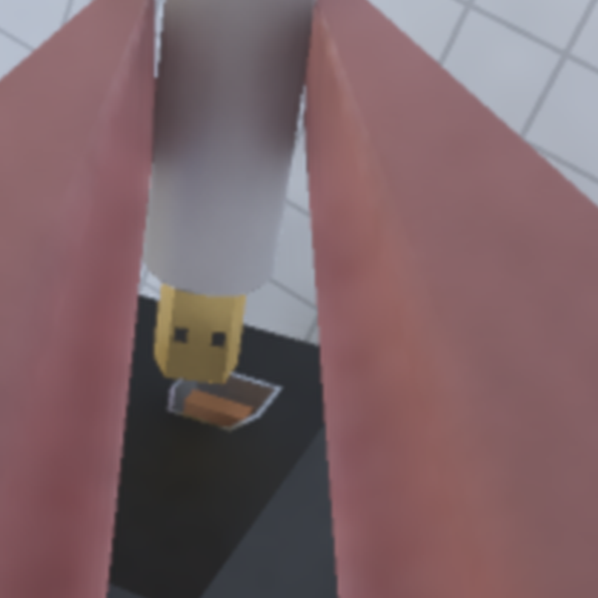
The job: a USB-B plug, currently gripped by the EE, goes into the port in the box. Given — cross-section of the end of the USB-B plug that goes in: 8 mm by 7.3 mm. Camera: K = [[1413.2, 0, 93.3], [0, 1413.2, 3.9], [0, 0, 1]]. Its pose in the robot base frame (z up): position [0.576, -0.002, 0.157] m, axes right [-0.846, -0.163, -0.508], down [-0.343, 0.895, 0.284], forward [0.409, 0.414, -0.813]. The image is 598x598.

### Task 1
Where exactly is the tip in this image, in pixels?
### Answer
(195, 356)
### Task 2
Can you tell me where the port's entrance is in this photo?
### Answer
(218, 397)
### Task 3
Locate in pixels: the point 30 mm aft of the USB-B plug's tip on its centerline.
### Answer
(227, 96)
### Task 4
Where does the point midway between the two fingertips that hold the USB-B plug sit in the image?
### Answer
(230, 58)
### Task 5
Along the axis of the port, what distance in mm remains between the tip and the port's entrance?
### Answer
4 mm
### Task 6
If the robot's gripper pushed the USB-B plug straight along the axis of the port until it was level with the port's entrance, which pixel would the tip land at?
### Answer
(195, 387)
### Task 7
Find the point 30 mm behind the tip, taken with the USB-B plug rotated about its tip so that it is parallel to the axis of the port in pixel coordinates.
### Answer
(197, 68)
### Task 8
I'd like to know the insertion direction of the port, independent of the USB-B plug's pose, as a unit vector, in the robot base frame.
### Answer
[-0.21, 0.98, 0.00]
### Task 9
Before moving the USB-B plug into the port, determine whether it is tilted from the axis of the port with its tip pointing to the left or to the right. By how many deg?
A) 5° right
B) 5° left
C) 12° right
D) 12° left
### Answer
B
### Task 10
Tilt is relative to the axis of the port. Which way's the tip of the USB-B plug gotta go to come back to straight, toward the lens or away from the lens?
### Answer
Toward
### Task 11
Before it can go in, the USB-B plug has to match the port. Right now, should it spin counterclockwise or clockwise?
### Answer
clockwise
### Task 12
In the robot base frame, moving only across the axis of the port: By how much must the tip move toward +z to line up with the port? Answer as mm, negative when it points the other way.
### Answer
0
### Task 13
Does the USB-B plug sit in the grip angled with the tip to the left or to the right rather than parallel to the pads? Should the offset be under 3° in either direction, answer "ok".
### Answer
left
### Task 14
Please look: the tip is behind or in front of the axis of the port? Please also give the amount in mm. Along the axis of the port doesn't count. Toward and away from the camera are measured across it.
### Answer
behind, 2 mm
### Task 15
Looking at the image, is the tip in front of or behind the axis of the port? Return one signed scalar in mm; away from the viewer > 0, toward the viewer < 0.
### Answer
+2
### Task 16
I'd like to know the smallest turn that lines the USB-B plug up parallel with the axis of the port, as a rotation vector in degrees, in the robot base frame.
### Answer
[6, 1, 9]
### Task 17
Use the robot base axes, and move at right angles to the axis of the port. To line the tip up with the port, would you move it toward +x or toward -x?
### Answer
-x
